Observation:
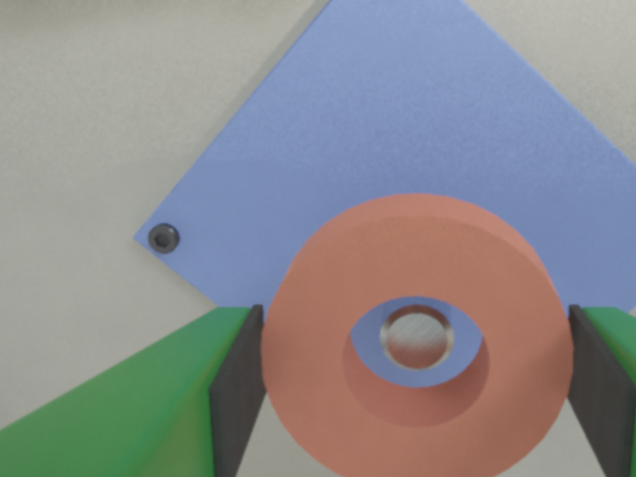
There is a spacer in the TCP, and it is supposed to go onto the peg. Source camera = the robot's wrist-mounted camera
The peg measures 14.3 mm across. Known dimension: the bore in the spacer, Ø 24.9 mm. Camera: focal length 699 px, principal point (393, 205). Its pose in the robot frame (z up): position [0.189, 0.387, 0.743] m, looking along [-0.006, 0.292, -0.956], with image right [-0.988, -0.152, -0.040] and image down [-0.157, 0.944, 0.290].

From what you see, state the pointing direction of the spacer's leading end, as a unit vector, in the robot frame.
[0.00, 0.00, -1.00]

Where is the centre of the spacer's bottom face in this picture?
(416, 328)

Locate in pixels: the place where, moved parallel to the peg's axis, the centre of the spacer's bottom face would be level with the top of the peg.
(416, 323)

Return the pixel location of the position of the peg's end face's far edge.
(416, 368)

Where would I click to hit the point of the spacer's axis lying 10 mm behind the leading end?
(415, 354)

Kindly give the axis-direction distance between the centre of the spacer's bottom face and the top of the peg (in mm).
2.1 mm

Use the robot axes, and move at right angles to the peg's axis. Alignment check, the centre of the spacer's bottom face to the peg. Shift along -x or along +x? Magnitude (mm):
-x, 0.7 mm

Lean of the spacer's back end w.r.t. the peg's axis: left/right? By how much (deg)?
0.0°

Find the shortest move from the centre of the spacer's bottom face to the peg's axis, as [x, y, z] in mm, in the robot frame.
[-0.7, 3.7, 0.0]

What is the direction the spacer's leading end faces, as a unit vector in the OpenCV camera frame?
[0.04, -0.29, 0.96]

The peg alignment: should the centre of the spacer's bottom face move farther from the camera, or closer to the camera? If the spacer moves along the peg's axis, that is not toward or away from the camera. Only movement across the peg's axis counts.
farther

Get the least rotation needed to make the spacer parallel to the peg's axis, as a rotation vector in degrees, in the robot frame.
[0, 0, 0]

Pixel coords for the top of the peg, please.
(416, 341)
